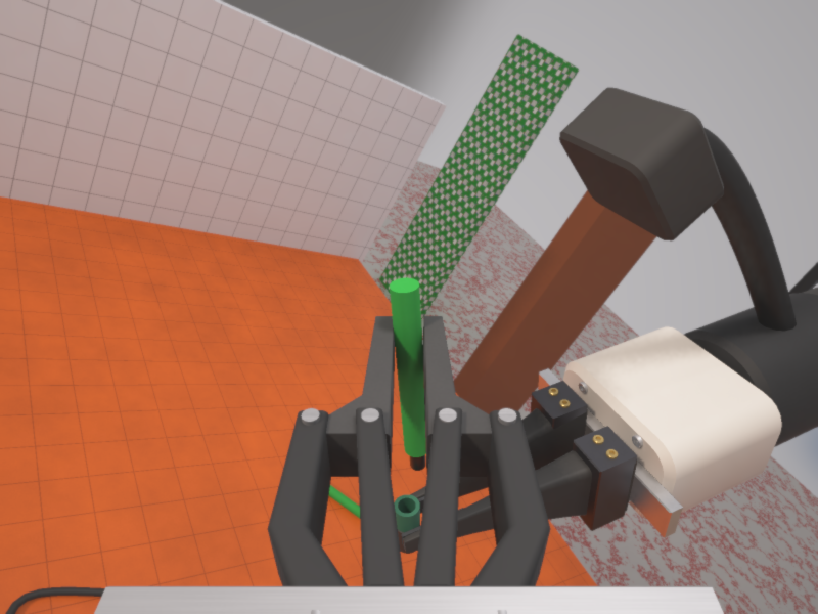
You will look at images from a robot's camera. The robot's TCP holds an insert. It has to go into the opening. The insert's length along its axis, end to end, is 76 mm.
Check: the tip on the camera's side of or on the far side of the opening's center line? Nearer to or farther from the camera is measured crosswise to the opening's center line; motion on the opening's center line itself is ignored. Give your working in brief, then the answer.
Tip at (418, 464), opening at (406, 505)
Gap along the axis ≈ 13.8 mm
Pushed straight in, it lands at (418, 489)
Its miss has a component of 16.1 px away from the camera
Scale that way ≈ 2.21 px/mm
Offset = 16.1 / 2.21 = 7.3 mm
Answer: far side
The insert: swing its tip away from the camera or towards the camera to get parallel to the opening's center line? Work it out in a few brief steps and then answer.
If it were straight, the insert would be seen about 40° from end-on
It's seen about 43° from end-on
Its tail end leans 43 - 40 = 3° away from the camera, so its tip points towards the camera
Answer: away
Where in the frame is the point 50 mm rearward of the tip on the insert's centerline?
(409, 356)
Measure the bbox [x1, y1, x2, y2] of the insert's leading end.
[410, 458, 426, 471]
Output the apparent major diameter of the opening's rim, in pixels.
18 px
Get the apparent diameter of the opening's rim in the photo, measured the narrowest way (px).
15 px
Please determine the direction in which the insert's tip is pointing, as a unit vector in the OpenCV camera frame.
[0.06, 0.85, 0.52]
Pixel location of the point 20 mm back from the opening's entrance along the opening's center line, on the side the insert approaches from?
(405, 469)
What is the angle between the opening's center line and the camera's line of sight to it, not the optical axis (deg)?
37 deg
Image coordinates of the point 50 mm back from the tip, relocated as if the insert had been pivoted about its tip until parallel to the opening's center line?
(416, 360)
